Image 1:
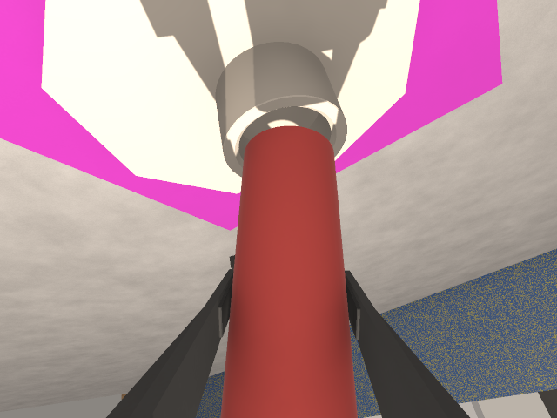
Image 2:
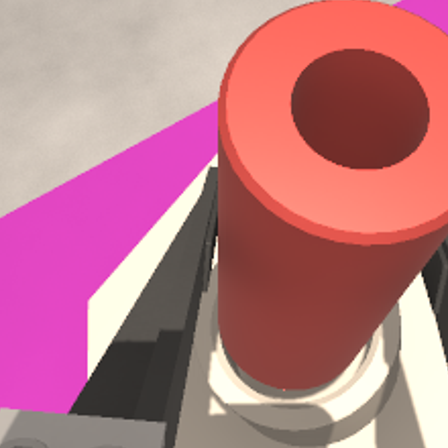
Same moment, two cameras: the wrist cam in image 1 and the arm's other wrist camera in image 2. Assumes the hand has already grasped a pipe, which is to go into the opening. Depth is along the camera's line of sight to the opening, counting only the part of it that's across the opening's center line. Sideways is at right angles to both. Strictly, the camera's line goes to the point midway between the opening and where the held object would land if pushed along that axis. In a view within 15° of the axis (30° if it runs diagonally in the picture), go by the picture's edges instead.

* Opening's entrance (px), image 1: (286, 147)
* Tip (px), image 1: (288, 158)
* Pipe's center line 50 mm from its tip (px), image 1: (288, 264)
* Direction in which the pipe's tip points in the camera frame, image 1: [0.02, -0.86, 0.50]
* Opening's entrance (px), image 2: (295, 319)
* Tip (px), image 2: (292, 312)
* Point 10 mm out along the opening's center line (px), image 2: (290, 309)
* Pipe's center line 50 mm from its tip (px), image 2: (313, 248)
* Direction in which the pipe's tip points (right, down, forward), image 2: [-0.08, 0.46, 0.88]
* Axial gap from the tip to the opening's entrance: 7 mm
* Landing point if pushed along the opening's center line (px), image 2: (295, 319)
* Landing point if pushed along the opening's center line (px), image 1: (285, 147)
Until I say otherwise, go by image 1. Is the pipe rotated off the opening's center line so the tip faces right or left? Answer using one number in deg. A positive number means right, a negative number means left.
12
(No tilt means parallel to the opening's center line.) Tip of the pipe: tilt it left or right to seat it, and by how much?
Left by 12°
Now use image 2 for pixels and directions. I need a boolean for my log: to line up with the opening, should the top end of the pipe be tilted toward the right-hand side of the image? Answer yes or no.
no
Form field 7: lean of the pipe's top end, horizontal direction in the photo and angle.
Right, 11°
